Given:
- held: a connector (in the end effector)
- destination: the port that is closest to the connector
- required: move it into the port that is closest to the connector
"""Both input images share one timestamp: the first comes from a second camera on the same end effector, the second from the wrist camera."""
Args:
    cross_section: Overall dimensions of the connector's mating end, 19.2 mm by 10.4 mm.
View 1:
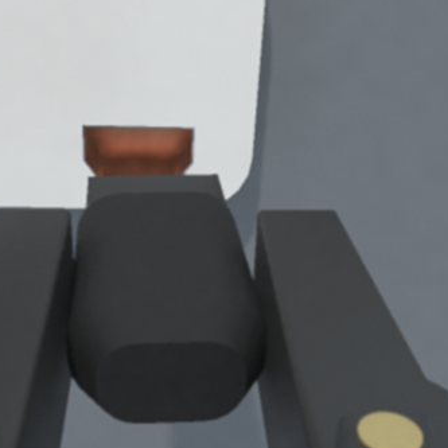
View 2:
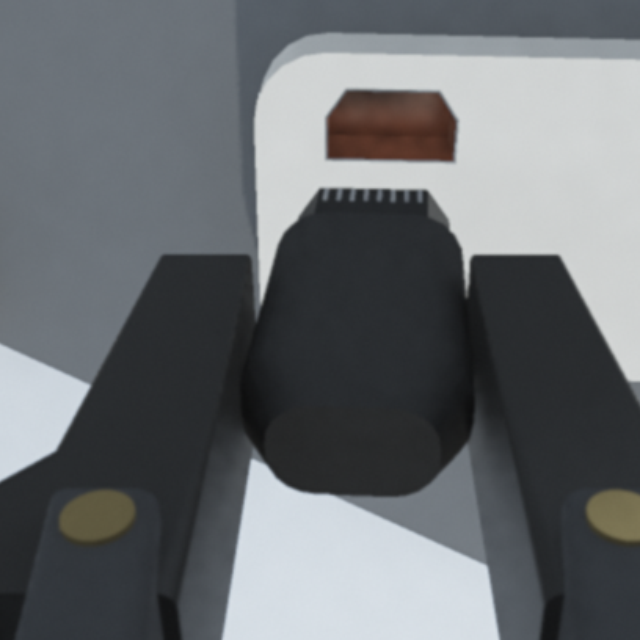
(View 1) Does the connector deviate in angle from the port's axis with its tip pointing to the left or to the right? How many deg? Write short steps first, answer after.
Tip at (153, 206)
30 mm back along its center line: (163, 310)
If it were straight, that would be at (150, 318)
The difference has a component of 13.0 px to the right
At about 8.44 px/mm, that's 13.0 / 8.44 = 1.5 mm
Its rear end leans asin(1.5 / 30) = 3° that way, so its tip points to the left
So: Left, 3 degrees

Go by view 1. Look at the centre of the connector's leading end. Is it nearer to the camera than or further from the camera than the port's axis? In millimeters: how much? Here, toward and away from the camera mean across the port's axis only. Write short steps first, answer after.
View 1: tip at (153, 206), port at (138, 155)
View 2: tip at (373, 224), port at (391, 126)
Let g be the gap along the axis, d the offset away from view 1's camera, and s the offset to the right in view 1
s ≈ 2.9 mm
In view 1 it looks 7.4 mm out along the axis: 0.39 g + 0.92 d - 0.02 s = 7.4
In view 2 it looks 12.0 mm out along the axis: 0.33 g - 0.93 d - 0.14 s = 12.0
Solving: g = 27.5 mm, d = -3.6 mm
So: Nearer, 3.6 mm

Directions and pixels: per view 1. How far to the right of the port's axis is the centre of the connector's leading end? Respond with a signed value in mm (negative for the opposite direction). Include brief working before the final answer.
Tip at (153, 206), port at (138, 155)
Gap along the axis ≈ 27.9 mm
Pushed straight in, it lands at (155, 137)
Its miss has a component of 15.7 px to the right
Scale that way ≈ 5.52 px/mm
Offset = 15.7 / 5.52 = 2.8 mm
So: 2.8

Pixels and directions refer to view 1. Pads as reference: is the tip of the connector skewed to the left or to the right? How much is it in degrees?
Left, 3 degrees

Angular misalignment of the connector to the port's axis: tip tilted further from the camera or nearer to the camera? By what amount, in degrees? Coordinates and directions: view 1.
Further, 2 degrees

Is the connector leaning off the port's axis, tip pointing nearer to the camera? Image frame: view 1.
No

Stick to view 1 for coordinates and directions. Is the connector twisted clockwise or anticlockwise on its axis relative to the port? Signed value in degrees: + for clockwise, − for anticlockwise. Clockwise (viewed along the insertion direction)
-1

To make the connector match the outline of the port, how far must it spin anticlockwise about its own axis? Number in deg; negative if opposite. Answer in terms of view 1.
-1

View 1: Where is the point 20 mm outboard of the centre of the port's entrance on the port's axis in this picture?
(135, 203)

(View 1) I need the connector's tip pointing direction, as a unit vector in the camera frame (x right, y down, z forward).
[-0.05, -0.46, 0.89]

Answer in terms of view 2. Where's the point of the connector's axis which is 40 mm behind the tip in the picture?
(355, 422)

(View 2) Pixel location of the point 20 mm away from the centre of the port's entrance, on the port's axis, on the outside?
(395, 176)

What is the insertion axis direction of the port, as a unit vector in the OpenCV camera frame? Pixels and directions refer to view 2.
[0.00, -0.49, 0.87]

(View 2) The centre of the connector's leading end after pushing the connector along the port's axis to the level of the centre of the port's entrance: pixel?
(371, 148)
